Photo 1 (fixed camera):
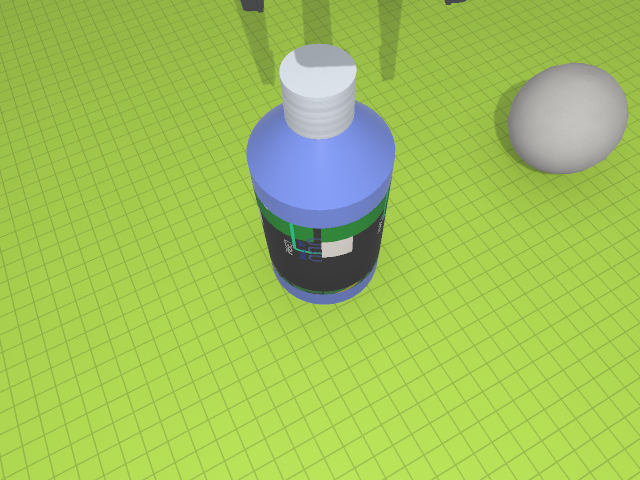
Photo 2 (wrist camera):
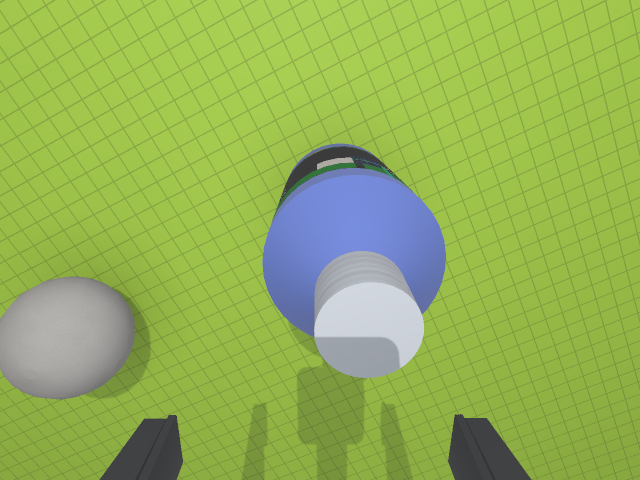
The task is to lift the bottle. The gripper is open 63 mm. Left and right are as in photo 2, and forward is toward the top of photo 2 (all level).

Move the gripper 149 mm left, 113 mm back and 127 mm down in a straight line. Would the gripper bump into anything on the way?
No
